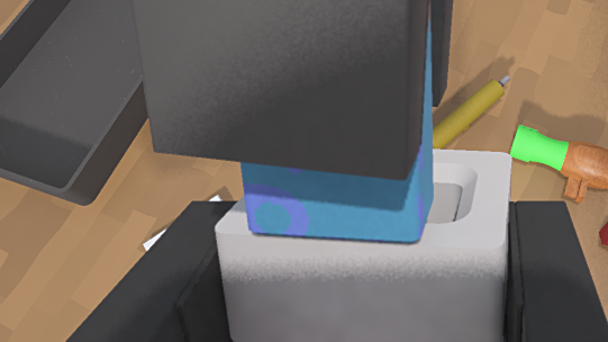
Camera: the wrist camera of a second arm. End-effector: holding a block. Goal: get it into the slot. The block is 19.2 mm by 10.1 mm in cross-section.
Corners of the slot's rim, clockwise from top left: [318, 163], [464, 170], [453, 215], [286, 206]
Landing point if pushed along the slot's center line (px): [346, 223]
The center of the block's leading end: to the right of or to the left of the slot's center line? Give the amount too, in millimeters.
4.3 mm left
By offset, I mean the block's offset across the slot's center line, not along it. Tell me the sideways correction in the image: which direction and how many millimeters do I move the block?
Right, 4.3 mm
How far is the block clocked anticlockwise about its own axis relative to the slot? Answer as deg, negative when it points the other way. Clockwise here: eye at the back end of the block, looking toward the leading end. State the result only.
0.0
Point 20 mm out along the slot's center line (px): [373, 37]
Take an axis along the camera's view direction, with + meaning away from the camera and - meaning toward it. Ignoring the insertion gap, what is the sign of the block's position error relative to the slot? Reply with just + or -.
-
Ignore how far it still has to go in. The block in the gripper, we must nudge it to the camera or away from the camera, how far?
Away from the camera, 7.7 mm.
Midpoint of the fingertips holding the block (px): [325, 113]
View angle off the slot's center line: 61.4°
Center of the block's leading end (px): [345, 217]
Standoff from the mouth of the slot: 0.8 mm
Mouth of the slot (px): [380, 187]
